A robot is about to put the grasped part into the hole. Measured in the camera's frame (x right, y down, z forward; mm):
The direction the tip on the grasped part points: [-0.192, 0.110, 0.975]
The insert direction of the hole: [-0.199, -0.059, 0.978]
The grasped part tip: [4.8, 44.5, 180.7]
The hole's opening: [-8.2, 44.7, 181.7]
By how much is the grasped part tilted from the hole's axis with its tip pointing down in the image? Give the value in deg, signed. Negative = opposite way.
10
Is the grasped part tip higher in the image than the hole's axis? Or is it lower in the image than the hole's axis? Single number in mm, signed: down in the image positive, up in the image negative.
0
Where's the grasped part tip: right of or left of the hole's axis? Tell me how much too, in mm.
right, 13 mm
